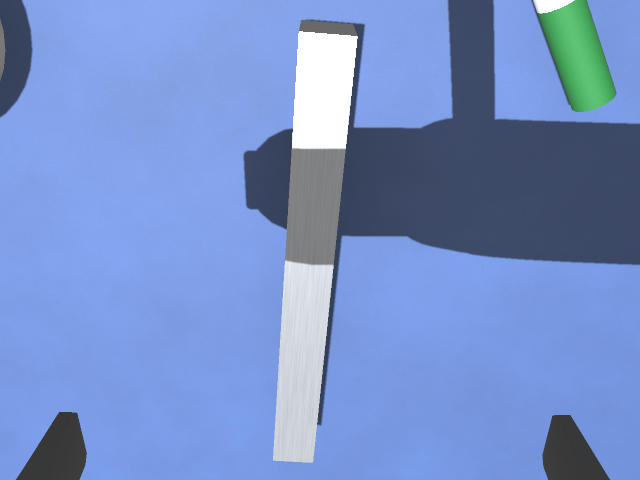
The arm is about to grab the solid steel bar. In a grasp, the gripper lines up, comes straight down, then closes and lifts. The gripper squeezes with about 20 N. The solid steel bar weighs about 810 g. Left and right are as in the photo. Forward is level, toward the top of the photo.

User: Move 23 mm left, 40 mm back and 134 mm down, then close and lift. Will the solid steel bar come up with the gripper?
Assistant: Yes

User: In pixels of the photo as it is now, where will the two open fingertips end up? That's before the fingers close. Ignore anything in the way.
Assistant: [154, 266] and [370, 267]
